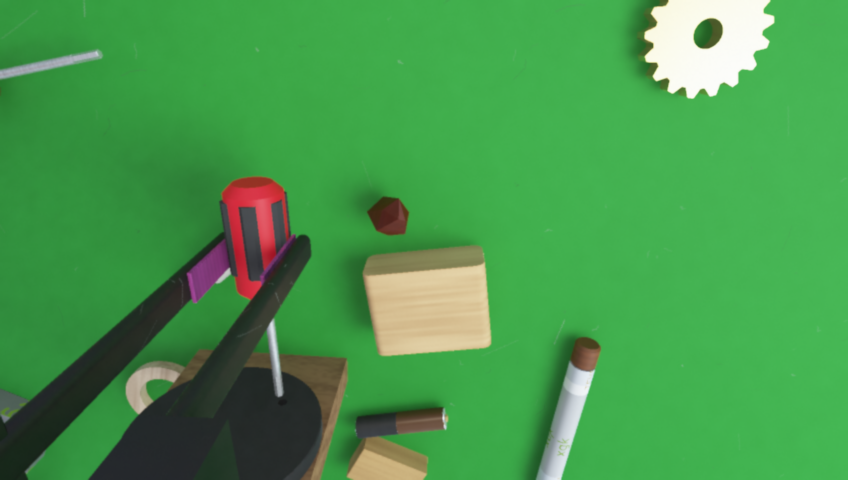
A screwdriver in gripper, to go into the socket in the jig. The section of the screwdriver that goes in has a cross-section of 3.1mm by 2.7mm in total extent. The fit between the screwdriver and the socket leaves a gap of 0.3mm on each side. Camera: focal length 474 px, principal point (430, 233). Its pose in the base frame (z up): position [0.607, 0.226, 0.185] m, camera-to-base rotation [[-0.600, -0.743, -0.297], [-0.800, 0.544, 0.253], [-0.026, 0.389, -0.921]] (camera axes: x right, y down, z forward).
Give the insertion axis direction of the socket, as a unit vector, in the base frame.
[-0.77, 0.64, 0.00]
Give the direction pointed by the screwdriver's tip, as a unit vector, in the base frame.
[-0.79, 0.62, 0.00]
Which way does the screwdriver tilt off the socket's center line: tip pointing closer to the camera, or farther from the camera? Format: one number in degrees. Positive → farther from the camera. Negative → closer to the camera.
-0.6
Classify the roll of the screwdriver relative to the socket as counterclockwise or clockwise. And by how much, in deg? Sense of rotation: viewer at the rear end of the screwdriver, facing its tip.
Unclear from this view: somewhere between 23.0 degrees clockwise and 21.0 degrees counterclockwise. A closer look or another angle would help.
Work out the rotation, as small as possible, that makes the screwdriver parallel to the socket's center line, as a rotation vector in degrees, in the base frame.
[0, 0, -2]
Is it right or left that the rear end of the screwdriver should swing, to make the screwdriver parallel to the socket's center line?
right
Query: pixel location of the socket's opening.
(282, 402)
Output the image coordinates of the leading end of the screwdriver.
(279, 394)
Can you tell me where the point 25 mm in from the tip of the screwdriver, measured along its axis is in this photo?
(272, 342)
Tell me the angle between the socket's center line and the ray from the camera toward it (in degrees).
48.5
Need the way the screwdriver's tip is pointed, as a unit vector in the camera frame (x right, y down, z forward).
[-0.02, 0.92, 0.39]
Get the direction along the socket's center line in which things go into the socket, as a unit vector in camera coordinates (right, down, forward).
[-0.05, 0.92, 0.39]
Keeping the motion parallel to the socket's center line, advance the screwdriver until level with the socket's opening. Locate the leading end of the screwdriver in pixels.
(280, 402)
